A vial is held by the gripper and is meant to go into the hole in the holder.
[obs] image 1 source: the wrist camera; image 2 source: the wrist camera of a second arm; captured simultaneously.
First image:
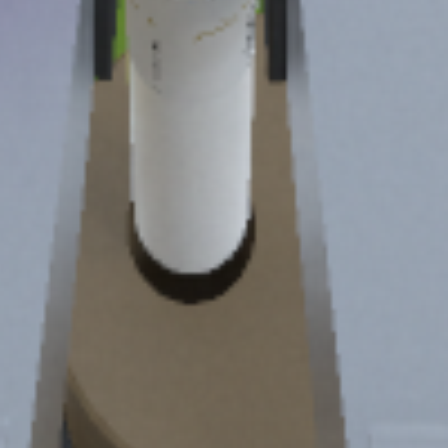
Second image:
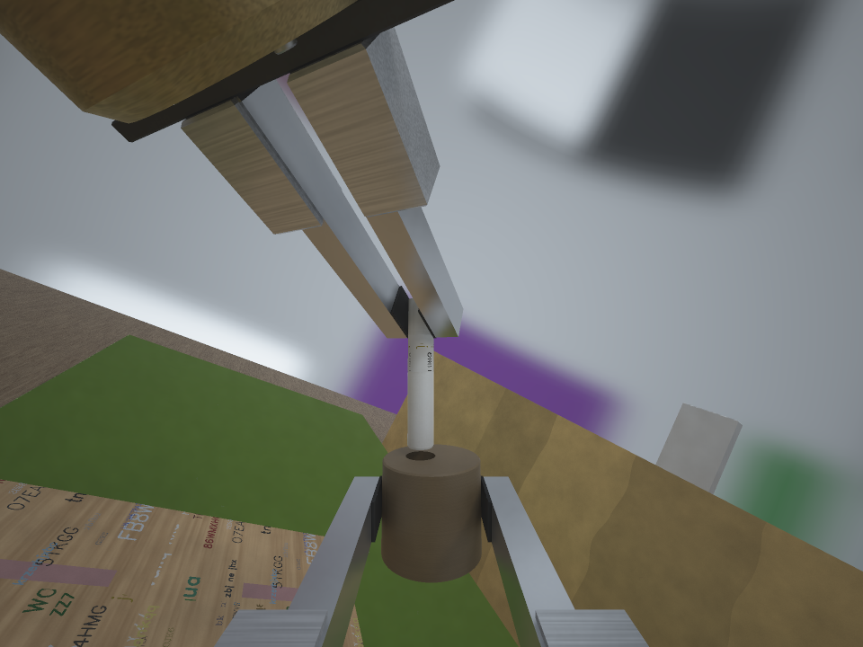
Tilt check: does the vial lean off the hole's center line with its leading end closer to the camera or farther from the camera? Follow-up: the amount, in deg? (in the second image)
0 deg
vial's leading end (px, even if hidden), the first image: (191, 208)
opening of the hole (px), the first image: (191, 225)
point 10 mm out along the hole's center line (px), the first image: (191, 181)
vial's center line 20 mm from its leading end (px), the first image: (191, 114)
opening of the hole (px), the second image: (420, 455)
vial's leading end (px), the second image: (420, 446)
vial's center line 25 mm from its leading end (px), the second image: (420, 393)
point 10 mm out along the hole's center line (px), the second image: (420, 434)
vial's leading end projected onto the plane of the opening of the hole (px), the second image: (420, 455)
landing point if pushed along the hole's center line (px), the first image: (191, 226)
